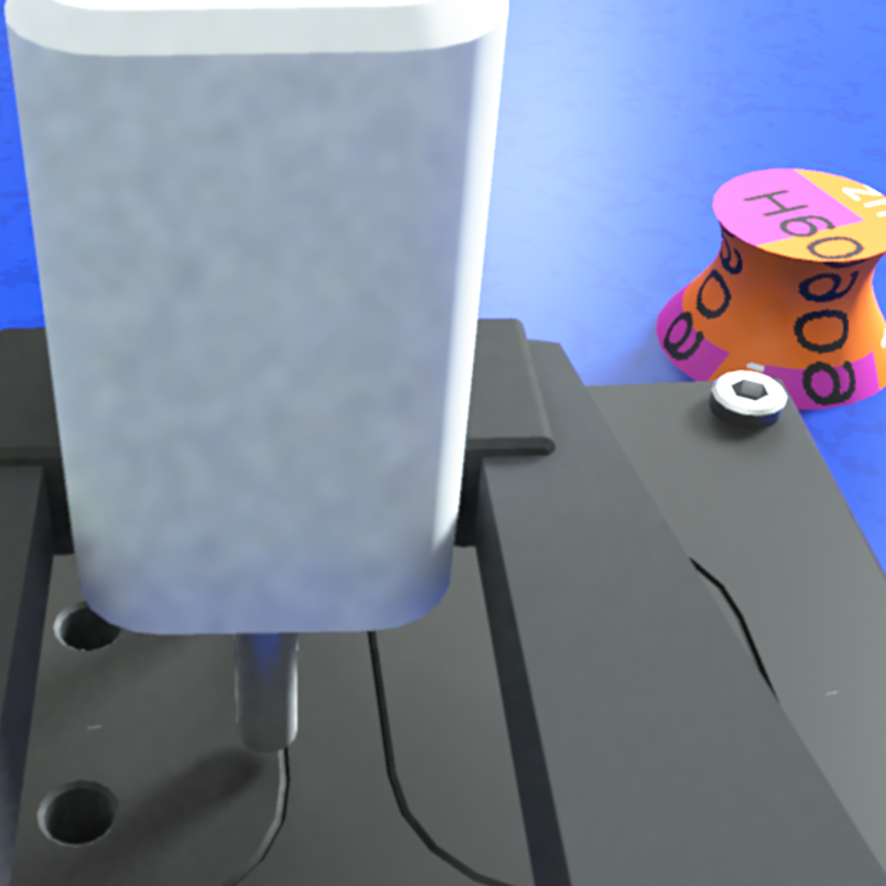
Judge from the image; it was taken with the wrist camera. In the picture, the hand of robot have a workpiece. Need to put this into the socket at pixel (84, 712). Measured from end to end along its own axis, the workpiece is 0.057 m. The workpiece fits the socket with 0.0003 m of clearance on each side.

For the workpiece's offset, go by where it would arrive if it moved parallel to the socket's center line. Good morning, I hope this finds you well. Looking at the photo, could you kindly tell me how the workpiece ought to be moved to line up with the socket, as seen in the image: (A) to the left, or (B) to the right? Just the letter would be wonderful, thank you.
A
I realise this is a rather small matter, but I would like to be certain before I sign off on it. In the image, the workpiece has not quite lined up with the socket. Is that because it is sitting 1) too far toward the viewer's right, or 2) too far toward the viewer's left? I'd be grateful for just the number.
1
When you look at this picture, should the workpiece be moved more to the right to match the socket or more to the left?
left
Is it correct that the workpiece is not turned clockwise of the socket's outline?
No
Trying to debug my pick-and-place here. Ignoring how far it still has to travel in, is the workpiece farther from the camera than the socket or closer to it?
Farther
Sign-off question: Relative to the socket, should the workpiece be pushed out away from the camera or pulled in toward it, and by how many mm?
In toward the camera, 4.5 mm
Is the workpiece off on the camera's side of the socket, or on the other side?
the other side
